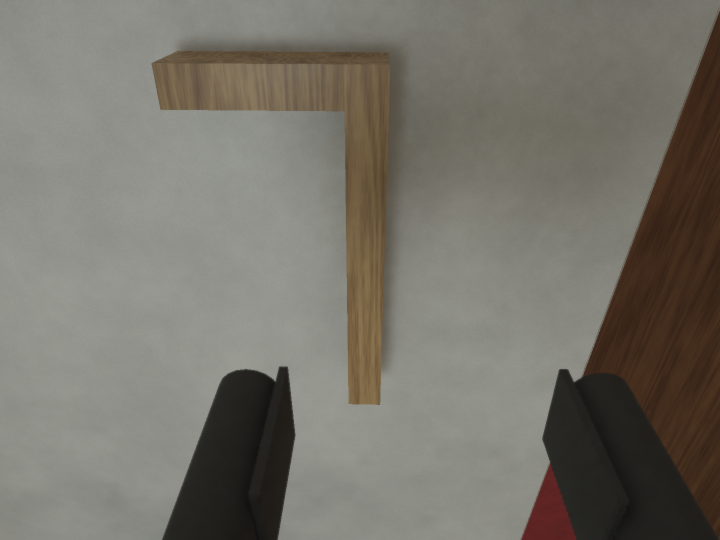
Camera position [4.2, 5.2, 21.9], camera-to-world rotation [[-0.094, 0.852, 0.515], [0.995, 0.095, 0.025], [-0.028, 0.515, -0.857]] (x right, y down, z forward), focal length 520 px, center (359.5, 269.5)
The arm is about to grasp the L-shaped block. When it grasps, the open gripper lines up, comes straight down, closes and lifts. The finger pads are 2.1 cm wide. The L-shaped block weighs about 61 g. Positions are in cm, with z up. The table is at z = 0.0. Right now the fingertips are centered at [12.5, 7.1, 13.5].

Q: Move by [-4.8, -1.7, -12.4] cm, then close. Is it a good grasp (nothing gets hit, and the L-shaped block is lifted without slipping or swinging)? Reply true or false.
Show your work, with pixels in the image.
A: Open fingertips: [296, 68] and [446, 66]
Their height above the table: 1.1 cm
Way in: a finger hits the L-shaped block at [287, 105].
Answer: false
